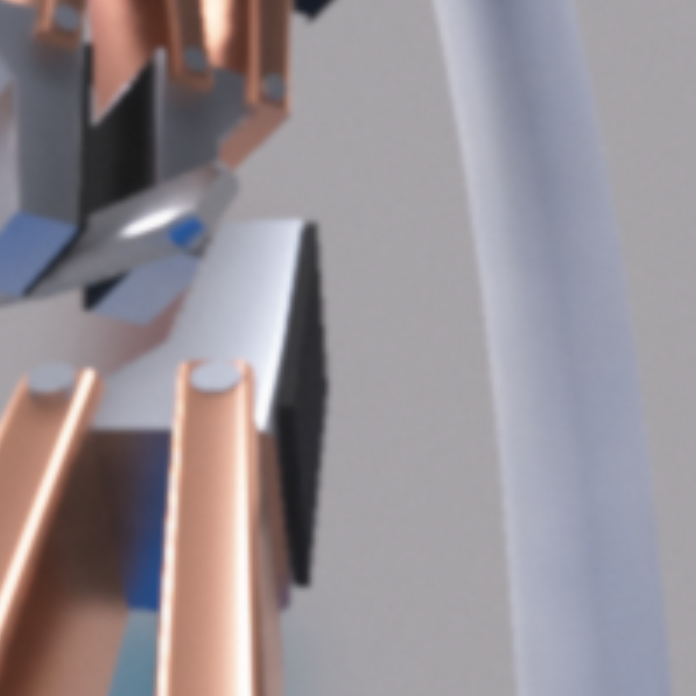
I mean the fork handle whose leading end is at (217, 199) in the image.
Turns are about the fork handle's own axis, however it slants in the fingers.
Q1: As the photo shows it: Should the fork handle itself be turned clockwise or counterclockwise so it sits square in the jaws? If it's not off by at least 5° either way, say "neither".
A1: Counterclockwise

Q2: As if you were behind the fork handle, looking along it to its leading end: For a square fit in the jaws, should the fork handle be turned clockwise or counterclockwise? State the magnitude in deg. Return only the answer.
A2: Clockwise, 28°

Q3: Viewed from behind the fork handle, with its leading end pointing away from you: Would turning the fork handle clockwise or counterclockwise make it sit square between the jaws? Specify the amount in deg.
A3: Clockwise, 28°
